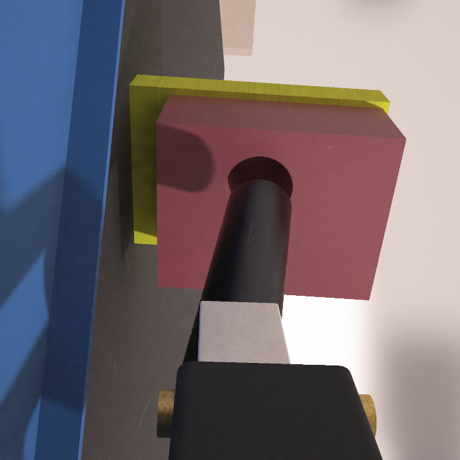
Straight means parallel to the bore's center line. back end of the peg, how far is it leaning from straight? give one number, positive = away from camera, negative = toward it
+5°
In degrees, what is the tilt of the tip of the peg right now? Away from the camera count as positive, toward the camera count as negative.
-5°
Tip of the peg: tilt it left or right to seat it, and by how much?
Left by 7°
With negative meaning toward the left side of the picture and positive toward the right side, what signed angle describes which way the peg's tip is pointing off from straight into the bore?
+7°
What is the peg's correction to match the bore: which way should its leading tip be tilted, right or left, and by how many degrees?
Left, 7 degrees
